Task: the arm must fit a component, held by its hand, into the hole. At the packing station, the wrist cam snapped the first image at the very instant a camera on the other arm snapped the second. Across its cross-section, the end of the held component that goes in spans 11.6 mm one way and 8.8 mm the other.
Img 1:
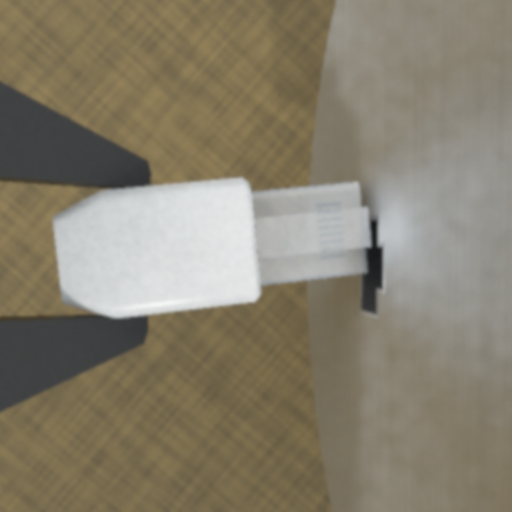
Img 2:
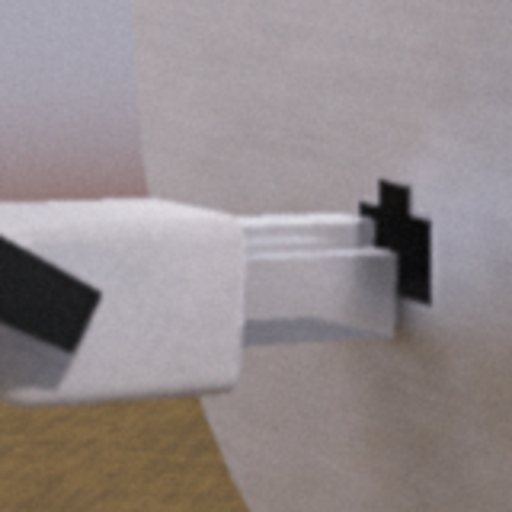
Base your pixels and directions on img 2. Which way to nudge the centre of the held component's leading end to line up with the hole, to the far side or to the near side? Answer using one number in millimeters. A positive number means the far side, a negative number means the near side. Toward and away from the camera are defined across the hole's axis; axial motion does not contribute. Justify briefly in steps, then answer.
Img 2: tip at (355, 285), hole at (395, 252)
Img 1: tip at (355, 228), hole at (369, 266)
Let g be the gap along the axis, d the offset away from img 2's camera, and s the offset downward in img 2
s ≈ 2.2 mm
In img 2 it looks 3.4 mm out along the axis: 0.88 g + 0.48 d = 3.4
In img 1 it looks -5.0 mm across the axis (down is positive): -0.99 d + 0.16 s = -5.0
Solving: g = 0.9 mm, d = 5.4 mm
=> -5.4

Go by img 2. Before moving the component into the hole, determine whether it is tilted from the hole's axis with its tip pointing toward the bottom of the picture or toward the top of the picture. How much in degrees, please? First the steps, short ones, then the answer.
Tip at (355, 285)
20 mm back along its center line: (137, 297)
If it were straight, that would be at (125, 311)
The difference has a component of 12.9 px toward the top of the picture
At about 13.16 px/mm, that's 12.9 / 13.16 = 1.0 mm
Its rear end leans asin(1.0 / 20) = 3° that way, so its tip points toward the bottom of the picture
=> 3 deg down

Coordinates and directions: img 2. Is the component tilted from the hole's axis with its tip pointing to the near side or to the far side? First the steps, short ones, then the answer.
Tip at (355, 285)
20 mm back along its center line: (137, 297)
If it were straight, that would be at (125, 311)
The difference has a component of 11.7 px to the near side
At about 5.29 px/mm, that's 11.7 / 5.29 = 2.2 mm
Its rear end leans asin(2.2 / 20) = 6° that way, so its tip points to the far side
=> Far side

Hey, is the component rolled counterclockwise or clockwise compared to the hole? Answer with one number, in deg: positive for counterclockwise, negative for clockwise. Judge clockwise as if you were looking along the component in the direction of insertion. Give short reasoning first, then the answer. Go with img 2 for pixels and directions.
Across its tip, its midline runs from (353, 339) to (357, 231)
Matched to the hole, that would run from (352, 339) to (358, 231)
So it's rolled about 1° counterclockwise
=> 1
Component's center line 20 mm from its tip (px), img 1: (205, 244)
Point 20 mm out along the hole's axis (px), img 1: (213, 267)
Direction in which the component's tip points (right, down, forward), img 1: [0.98, -0.11, 0.18]
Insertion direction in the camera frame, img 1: [0.99, -0.01, 0.11]
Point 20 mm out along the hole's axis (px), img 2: (162, 277)
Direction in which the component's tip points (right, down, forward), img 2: [0.79, -0.02, 0.62]
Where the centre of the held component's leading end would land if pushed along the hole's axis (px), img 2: (365, 284)
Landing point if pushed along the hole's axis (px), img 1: (362, 228)

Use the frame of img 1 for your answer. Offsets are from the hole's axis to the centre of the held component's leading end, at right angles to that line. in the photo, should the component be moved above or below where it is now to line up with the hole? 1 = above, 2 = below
2
